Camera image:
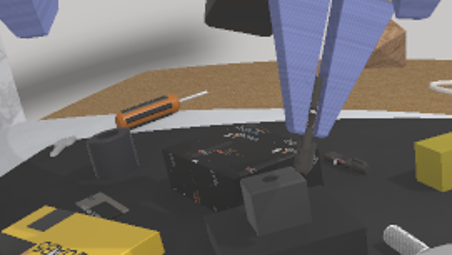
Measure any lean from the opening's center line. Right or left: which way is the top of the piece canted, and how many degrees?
Right, 19 degrees
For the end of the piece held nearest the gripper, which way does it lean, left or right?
right
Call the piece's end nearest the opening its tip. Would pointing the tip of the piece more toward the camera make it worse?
Yes
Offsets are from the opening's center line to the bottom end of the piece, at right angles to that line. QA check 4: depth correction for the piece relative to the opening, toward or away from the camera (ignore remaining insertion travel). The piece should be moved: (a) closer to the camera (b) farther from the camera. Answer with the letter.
b
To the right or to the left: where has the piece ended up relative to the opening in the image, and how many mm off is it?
To the right, 13.5 mm
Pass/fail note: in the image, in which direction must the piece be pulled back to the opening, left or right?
Left
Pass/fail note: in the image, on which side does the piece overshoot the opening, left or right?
Right
